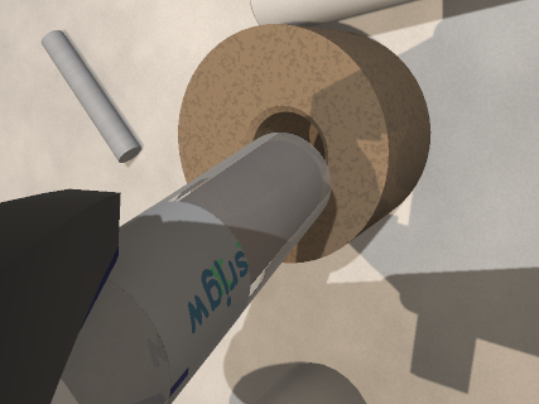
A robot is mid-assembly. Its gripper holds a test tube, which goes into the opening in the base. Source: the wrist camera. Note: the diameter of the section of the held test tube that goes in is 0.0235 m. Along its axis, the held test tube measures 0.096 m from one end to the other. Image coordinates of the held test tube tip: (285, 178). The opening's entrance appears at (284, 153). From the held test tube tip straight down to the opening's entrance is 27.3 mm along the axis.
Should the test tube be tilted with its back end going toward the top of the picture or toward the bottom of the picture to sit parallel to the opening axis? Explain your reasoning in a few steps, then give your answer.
Leading end at (285, 178)
50 mm back along its center line: (178, 275)
If it were straight, that would be at (143, 231)
The difference has a component of 51.5 px toward the bottom of the picture
At about 6.13 px/mm, that's 51.5 / 6.13 = 8.4 mm
Its back end leans asin(8.4 / 50) = 10° that way, so its leading end points toward the top of the picture
Final answer: Up

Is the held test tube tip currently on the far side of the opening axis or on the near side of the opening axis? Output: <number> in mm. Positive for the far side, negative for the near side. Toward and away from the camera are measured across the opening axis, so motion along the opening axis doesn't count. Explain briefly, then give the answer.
Leading end at (285, 178), opening at (284, 153)
Gap along the axis ≈ 27.3 mm
Pushed straight in, it lands at (331, 160)
Its miss has a component of 42.1 px to the near side
Scale that way ≈ 3.04 px/mm
Offset = 42.1 / 3.04 = 13.8 mm
Final answer: -13.8

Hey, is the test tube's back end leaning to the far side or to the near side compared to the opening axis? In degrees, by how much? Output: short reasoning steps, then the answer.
Leading end at (285, 178)
50 mm back along its center line: (178, 275)
If it were straight, that would be at (143, 231)
The difference has a component of 17.0 px to the near side
At about 4.4 px/mm, that's 17.0 / 4.4 = 3.9 mm
Its back end leans asin(3.9 / 50) = 4° that way, so its leading end points to the far side
Final answer: 4° to the near side

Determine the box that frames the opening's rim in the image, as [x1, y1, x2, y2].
[249, 112, 321, 194]

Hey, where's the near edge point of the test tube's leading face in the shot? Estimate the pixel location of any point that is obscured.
(323, 165)

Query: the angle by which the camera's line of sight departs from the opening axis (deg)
30

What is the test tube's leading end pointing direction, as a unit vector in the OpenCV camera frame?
[0.41, -0.22, 0.89]

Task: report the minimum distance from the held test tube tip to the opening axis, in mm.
15.2
